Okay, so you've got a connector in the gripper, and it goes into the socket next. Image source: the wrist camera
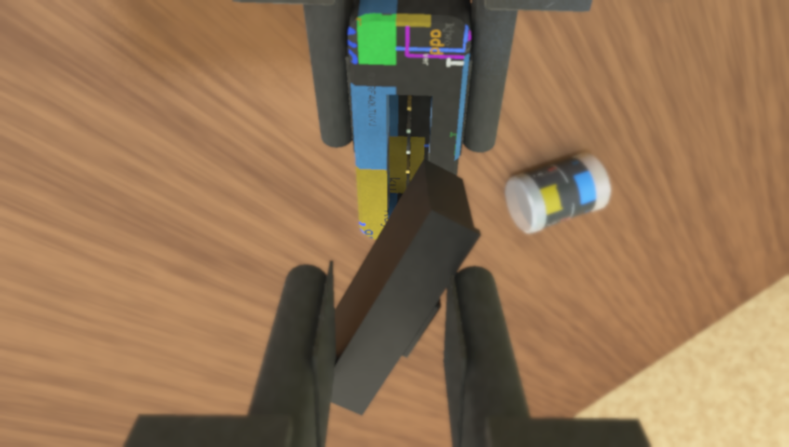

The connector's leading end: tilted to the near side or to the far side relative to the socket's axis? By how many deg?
far side, 25°
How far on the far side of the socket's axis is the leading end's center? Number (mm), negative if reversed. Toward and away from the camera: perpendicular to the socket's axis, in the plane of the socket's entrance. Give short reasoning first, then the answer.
Leading end at (394, 249), socket at (407, 167)
Gap along the axis ≈ 19.2 mm
Pushed straight in, it lands at (398, 178)
Its miss has a component of 11.8 px to the far side
Scale that way ≈ 3.24 px/mm
Offset = 11.8 / 3.24 = 3.6 mm
Answer: 3.6
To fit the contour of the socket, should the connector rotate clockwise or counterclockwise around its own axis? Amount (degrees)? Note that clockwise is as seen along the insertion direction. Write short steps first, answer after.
Across its leading end, its midline runs from (375, 239) to (412, 258)
Matched to the socket, that would run from (372, 248) to (415, 249)
So it's rolled about 28° clockwise
Answer: counterclockwise, 28°
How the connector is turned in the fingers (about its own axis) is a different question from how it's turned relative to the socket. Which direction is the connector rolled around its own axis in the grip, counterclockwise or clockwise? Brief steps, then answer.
Across its leading end, its midline runs from (375, 239) to (412, 258)
Square in the fingers, that would run from (372, 248) to (415, 249)
So it's rolled about 28° clockwise
Answer: clockwise
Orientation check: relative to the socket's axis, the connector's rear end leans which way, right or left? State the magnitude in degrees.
right, 2°
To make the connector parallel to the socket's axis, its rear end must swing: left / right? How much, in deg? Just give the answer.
left, 2°
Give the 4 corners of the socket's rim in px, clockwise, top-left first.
(385, 94), (432, 95), (425, 227), (387, 225)
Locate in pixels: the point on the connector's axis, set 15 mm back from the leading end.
(394, 286)
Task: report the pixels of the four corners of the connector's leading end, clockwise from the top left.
(423, 157), (462, 178), (367, 330), (331, 313)
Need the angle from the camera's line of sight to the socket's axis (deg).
46°
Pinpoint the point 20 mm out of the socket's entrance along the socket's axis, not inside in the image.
(404, 241)
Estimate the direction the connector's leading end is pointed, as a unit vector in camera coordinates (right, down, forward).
[0.00, -0.42, 0.91]
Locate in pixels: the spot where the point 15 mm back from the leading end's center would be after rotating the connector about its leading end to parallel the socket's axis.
(390, 313)
